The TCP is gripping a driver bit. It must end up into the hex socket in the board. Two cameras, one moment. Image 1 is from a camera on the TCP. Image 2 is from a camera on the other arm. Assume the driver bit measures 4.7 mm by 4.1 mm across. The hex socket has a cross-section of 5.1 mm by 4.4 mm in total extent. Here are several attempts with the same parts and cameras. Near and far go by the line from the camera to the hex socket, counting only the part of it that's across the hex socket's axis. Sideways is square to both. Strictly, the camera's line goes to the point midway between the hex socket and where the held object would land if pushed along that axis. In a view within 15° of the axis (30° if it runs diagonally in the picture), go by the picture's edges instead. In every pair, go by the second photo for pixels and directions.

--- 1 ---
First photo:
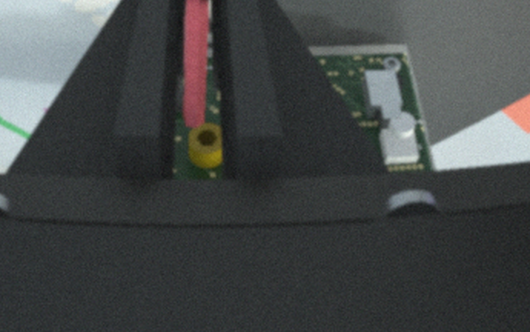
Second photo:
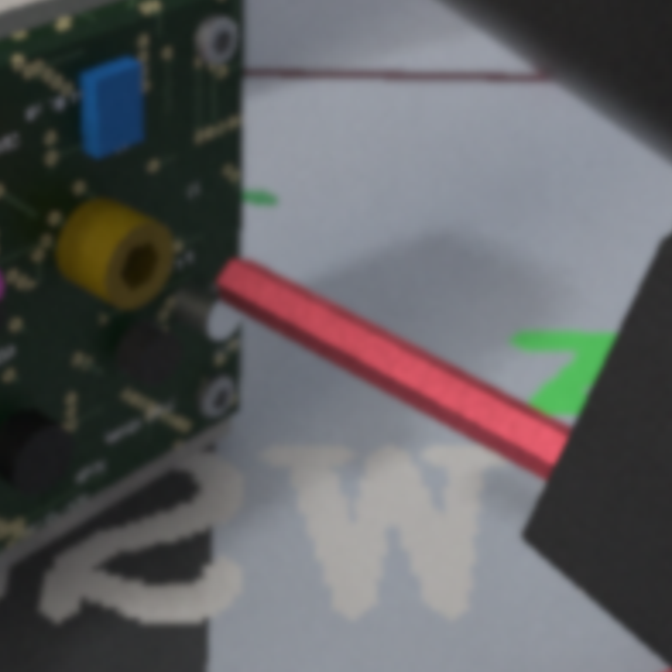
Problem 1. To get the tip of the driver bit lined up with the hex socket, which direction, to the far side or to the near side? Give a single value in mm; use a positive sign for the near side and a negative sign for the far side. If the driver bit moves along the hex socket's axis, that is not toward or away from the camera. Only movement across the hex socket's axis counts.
+1.6

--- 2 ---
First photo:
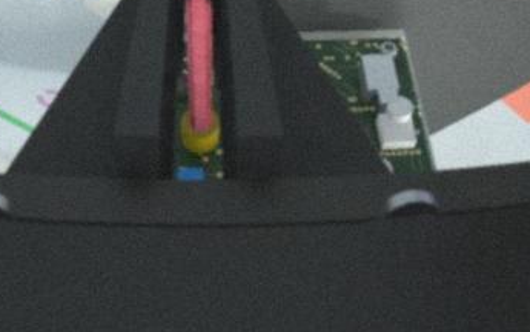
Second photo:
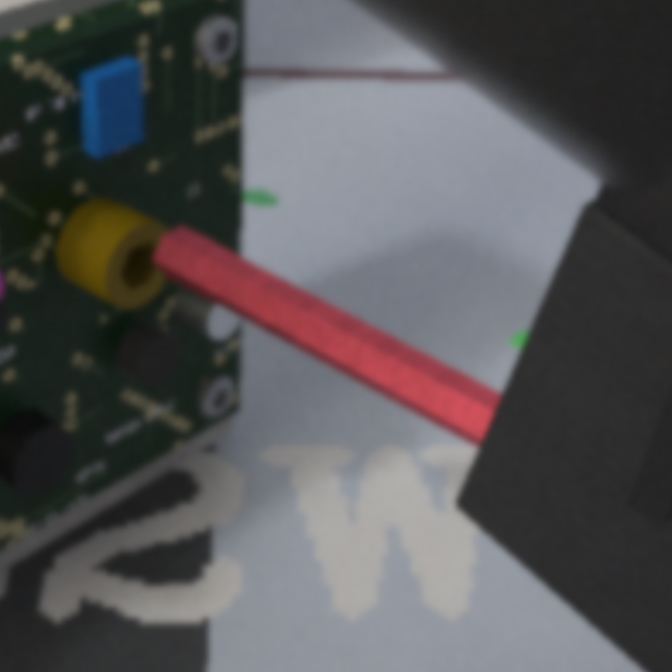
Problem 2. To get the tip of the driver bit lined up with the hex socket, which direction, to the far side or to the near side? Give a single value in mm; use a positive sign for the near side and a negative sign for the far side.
-2.3

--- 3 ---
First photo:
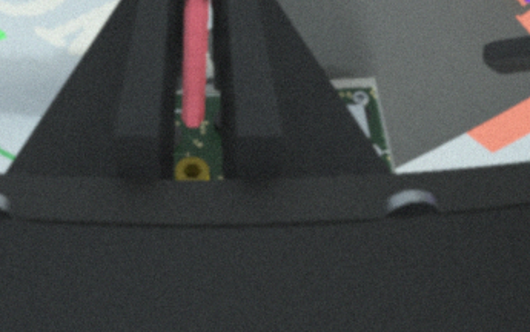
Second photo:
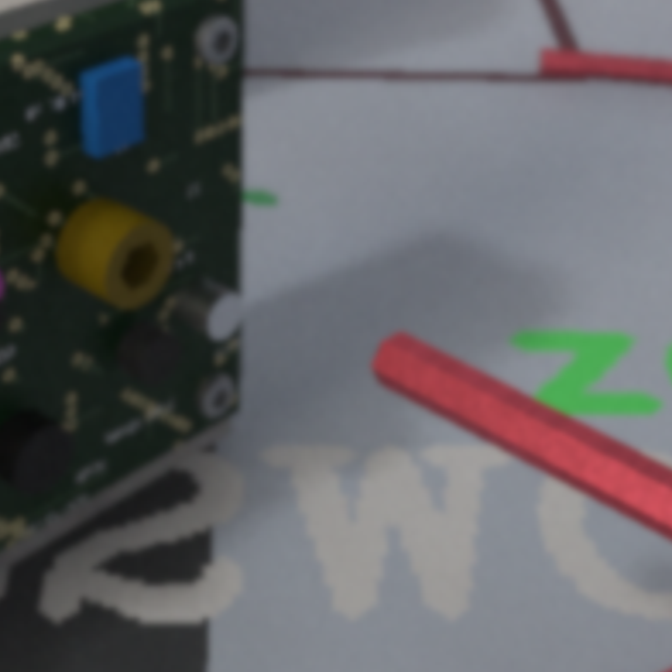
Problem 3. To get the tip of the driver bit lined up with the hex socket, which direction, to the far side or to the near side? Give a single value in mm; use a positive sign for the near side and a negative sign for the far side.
-2.4

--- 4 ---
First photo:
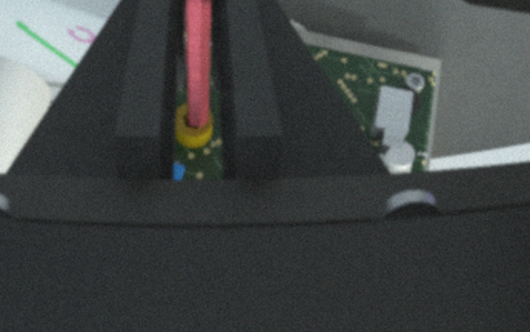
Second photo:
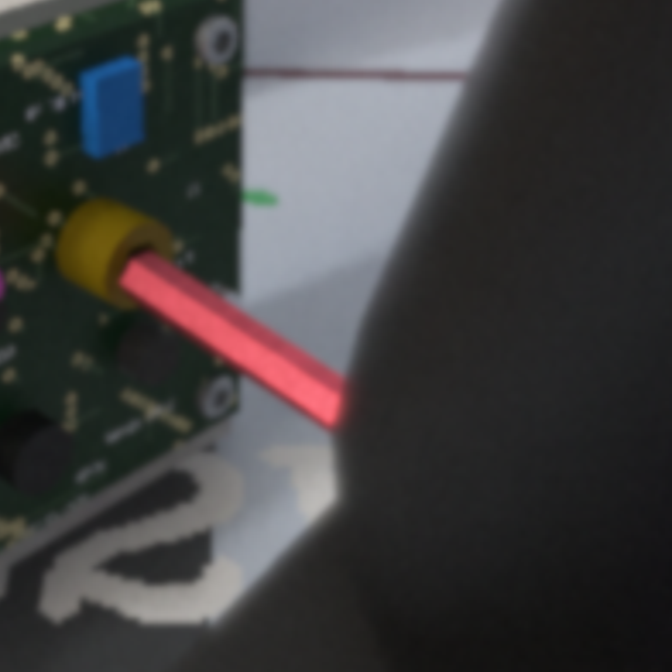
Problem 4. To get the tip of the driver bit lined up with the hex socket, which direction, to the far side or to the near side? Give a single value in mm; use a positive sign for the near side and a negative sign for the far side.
-0.8

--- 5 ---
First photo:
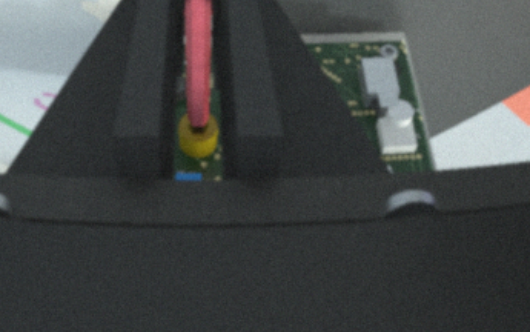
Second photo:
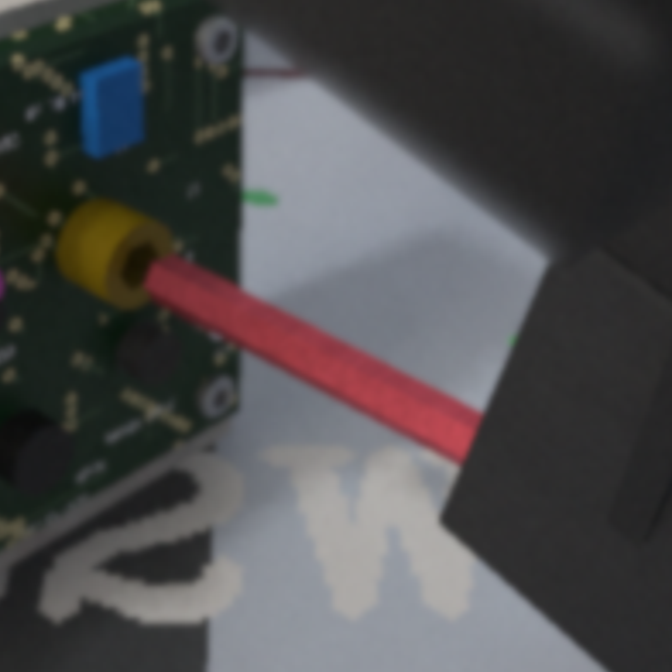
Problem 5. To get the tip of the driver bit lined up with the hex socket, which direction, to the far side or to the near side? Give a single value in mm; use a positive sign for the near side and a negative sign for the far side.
0.0

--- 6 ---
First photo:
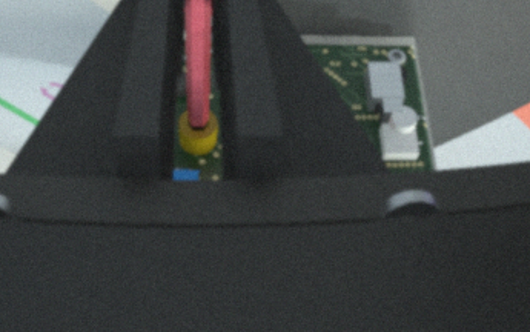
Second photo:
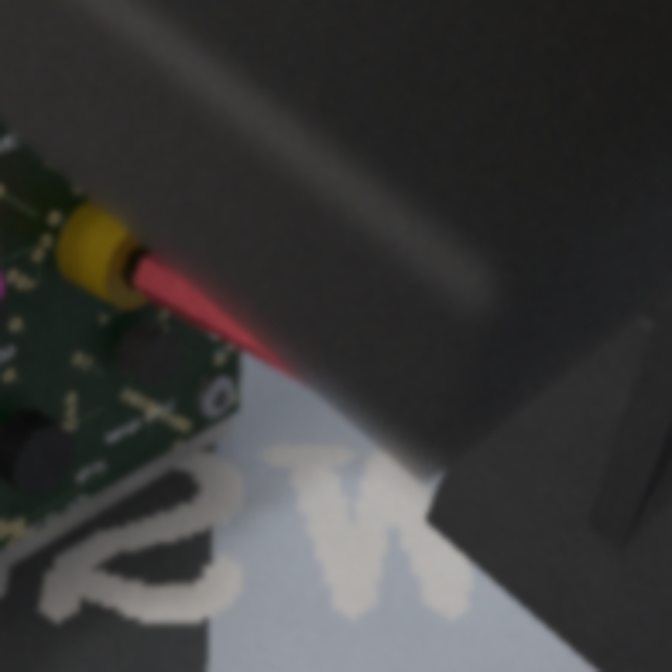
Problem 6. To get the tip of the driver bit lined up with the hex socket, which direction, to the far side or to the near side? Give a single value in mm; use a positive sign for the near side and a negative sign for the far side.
+0.1
